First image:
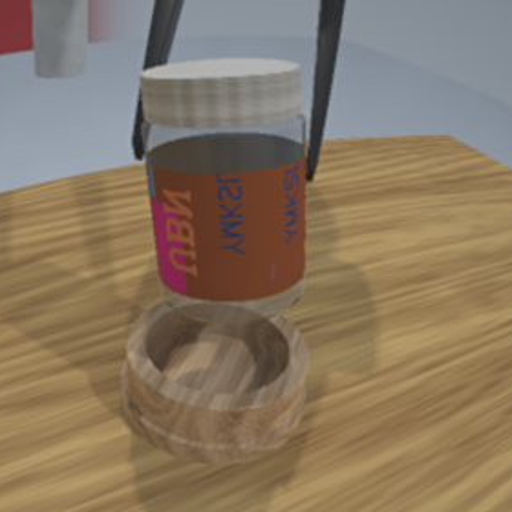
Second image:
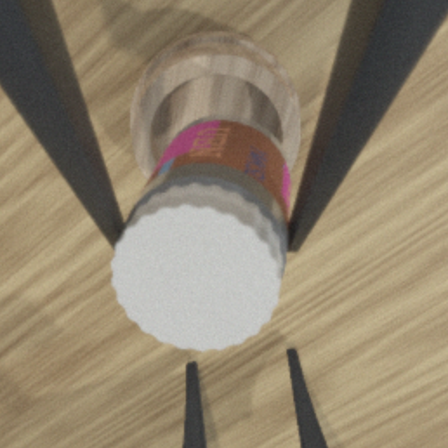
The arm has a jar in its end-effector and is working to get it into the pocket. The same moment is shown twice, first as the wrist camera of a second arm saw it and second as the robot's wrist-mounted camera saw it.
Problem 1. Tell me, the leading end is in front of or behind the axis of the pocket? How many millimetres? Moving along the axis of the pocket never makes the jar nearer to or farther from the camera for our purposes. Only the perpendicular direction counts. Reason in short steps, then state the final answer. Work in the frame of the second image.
The second image: leading end at [225, 176], pocket at [216, 141]
The first image: leading end at [232, 290], pocket at [218, 344]
Let g be the gap along the axis, d the offset away from the second image's camera, and s the offset to the right in the second image
s ≈ 2.5 mm
In the second image it looks 11.5 mm out along the axis: 0.39 g + 0.92 d - 0.01 s = 11.5
In the first image it looks 16.4 mm out along the axis: 0.79 g - 0.62 d = 16.4
Solving: g = 23.0 mm, d = 2.8 mm
Answer: 2.8 mm behind

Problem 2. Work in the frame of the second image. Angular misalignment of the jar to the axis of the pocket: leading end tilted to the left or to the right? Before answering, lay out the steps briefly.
Leading end at [225, 176]
50 mm back along its center line: [203, 250]
If it were straight, that would be at [232, 262]
The difference has a component of 27.8 px to the left
At about 3.88 px/mm, that's 27.8 / 3.88 = 7.2 mm
Its back end leans asin(7.2 / 50) = 8° that way, so its leading end points to the right
Answer: Right

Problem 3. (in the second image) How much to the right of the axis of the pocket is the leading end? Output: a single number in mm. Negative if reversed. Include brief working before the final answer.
Leading end at [225, 176], pocket at [216, 141]
Gap along the axis ≈ 23.1 mm
Pushed straight in, it lands at [223, 147]
Its miss has a component of 7.0 px to the right
Scale that way ≈ 2.8 px/mm
Offset = 7.0 / 2.8 = 2.5 mm
Answer: 2.5

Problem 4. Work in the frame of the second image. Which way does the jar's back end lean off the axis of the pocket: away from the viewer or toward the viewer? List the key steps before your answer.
Leading end at [225, 176]
50 mm back along its center line: [203, 250]
If it were straight, that would be at [232, 262]
The difference has a component of 12.1 px toward the viewer
At about 3.23 px/mm, that's 12.1 / 3.23 = 3.7 mm
Its back end leans asin(3.7 / 50) = 4° that way, so its leading end points away from the viewer
Answer: Toward
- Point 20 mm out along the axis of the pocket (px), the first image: [224, 293]
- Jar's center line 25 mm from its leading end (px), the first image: [228, 212]
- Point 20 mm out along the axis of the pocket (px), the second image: [217, 165]
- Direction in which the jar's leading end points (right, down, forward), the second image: [0.14, -0.52, 0.84]
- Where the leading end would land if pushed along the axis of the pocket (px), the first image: [225, 350]
